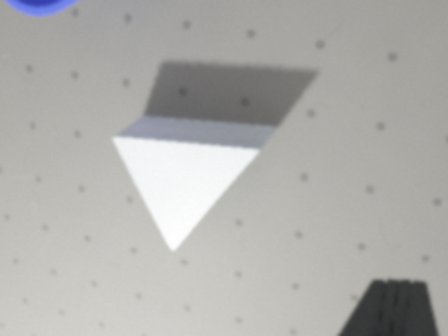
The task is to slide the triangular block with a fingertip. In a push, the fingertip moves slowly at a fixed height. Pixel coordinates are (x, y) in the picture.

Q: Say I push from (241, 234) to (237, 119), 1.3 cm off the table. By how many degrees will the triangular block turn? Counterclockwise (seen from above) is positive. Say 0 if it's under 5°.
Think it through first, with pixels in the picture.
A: In the picture, it goes mostly up.
The center of mass is at (190, 168). Projected to the push's height, it's at (193, 165).
The push's line passes right of the center of mass.
Pushing up, right of the center of mass, turns it counterclockwise.
Answer: 32
